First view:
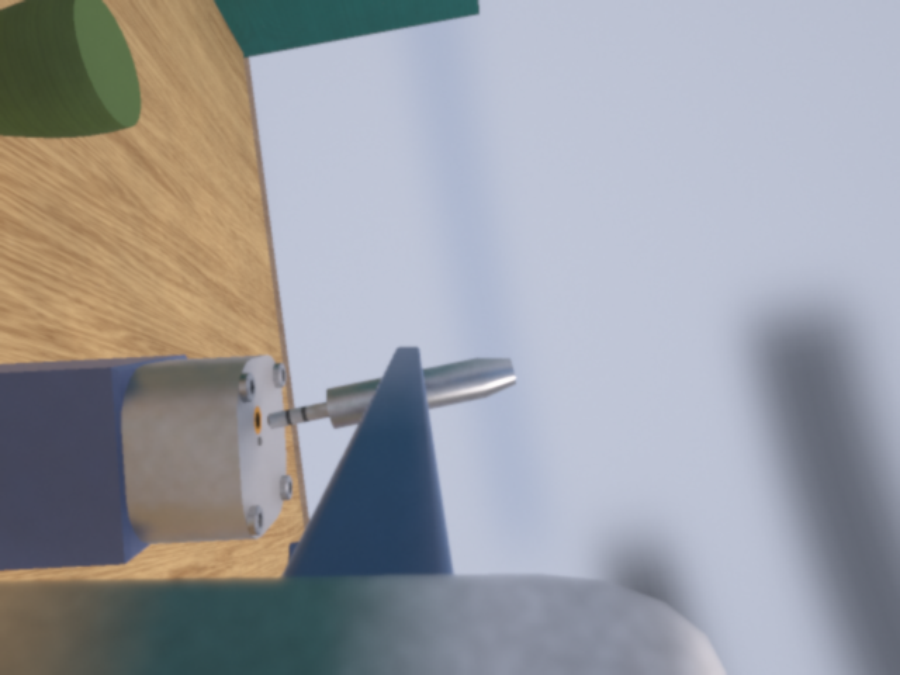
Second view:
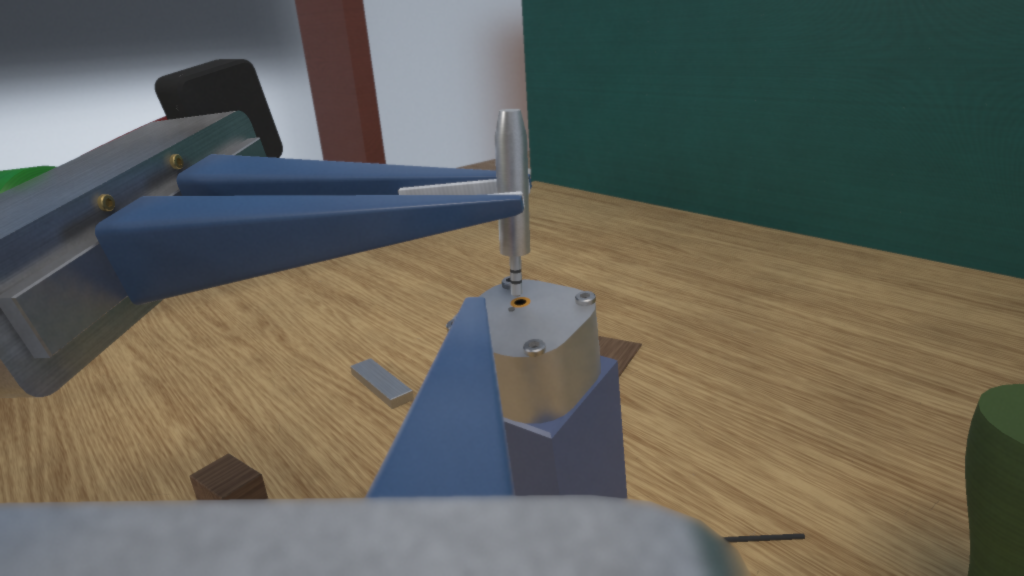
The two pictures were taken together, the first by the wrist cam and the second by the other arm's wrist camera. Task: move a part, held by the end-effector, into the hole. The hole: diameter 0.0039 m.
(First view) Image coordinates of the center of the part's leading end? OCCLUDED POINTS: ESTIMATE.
[268, 421]
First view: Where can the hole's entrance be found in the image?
[257, 420]
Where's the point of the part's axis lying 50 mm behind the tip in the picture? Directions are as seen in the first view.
[491, 375]
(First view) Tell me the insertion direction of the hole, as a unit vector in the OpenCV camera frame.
[-1.00, 0.05, 0.01]
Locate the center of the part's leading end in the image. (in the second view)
[516, 294]
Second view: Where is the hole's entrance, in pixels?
[520, 302]
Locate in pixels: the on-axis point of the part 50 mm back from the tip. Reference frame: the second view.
[510, 127]
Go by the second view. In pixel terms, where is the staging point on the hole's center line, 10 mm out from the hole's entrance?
[516, 273]
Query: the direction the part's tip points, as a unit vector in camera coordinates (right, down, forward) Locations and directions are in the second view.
[0.04, 0.93, 0.38]
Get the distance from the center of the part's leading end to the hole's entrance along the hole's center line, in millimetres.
2.7 mm
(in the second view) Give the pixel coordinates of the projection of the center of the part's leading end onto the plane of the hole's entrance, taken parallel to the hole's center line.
[517, 302]
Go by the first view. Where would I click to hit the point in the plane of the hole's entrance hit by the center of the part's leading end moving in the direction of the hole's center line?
[256, 422]
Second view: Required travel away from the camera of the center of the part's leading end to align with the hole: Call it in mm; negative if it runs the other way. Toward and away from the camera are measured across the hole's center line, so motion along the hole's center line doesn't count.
-0.2
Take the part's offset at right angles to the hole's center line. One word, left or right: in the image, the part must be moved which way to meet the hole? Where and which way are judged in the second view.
right
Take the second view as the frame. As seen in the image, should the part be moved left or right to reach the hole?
Right
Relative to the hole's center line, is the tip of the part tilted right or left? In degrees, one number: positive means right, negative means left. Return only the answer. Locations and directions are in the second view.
-6
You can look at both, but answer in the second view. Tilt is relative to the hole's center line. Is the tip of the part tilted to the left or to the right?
The tip is tilted to the left.
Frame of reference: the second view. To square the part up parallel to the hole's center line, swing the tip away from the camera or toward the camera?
Away
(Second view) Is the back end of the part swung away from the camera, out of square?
Yes
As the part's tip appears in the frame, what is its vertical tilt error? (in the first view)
Tip tilted down
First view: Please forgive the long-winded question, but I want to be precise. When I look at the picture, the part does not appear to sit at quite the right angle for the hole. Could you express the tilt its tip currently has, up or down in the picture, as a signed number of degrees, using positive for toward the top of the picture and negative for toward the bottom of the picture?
-9°
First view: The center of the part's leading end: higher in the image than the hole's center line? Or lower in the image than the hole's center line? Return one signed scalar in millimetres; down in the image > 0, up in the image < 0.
0.4
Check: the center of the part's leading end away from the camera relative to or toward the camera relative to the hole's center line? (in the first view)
Toward
